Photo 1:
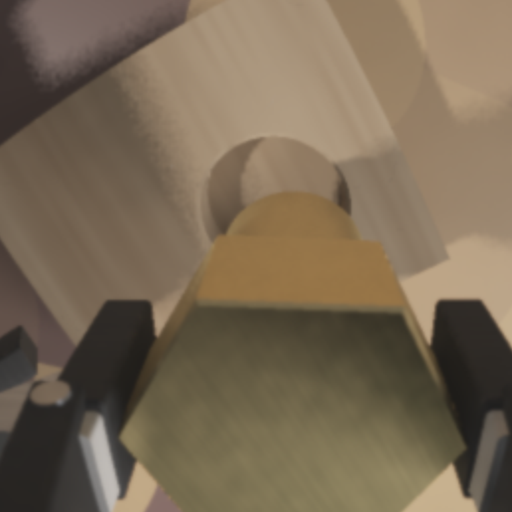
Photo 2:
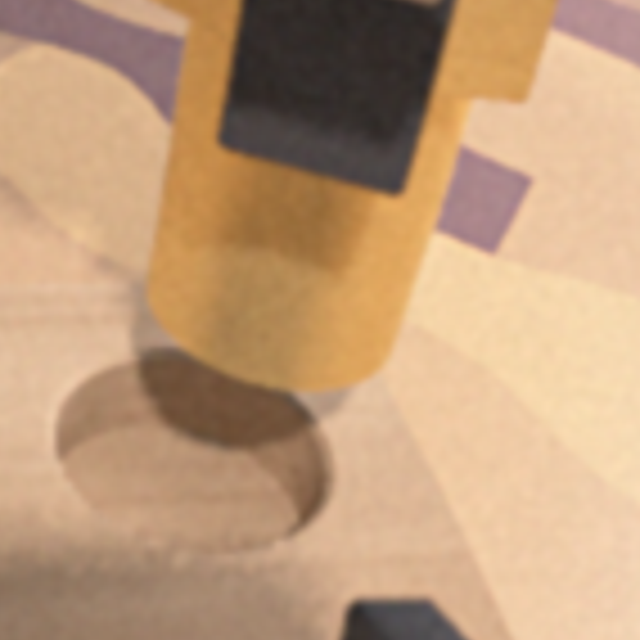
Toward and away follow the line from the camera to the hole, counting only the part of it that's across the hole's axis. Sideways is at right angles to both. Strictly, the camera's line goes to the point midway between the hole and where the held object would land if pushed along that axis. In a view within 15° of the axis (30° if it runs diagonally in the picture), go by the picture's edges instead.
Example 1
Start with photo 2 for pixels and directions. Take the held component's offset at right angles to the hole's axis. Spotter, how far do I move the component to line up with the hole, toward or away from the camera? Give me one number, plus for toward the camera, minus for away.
+4.6 mm

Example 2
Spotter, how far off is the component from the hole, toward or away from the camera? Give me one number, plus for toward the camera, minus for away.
-4.6 mm

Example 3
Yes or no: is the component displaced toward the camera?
No

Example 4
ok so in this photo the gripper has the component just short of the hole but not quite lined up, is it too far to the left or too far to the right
too far to the right

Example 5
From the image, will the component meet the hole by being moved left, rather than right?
Yes

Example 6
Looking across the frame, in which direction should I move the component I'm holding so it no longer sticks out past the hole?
To the left.
